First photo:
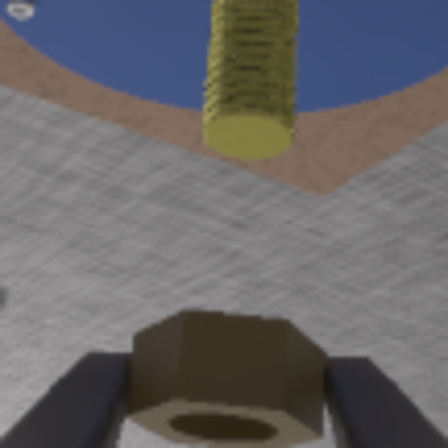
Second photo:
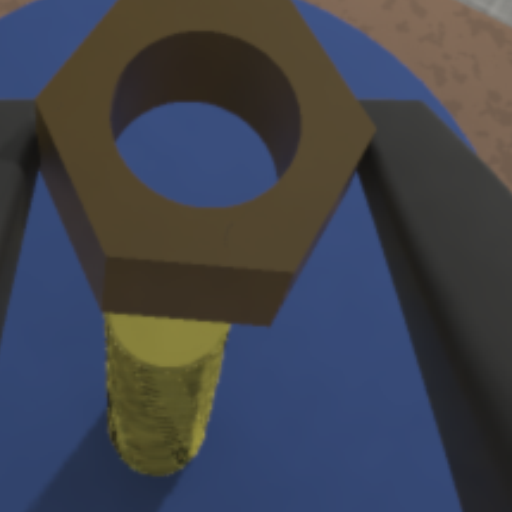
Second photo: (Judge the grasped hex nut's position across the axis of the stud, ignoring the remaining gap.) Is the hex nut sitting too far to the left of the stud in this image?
No
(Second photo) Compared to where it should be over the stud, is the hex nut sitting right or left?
right
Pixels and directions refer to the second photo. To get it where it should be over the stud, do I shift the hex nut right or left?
left
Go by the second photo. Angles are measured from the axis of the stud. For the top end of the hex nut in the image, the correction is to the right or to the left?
left
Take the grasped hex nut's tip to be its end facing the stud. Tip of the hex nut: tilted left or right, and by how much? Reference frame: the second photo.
Left by 2°
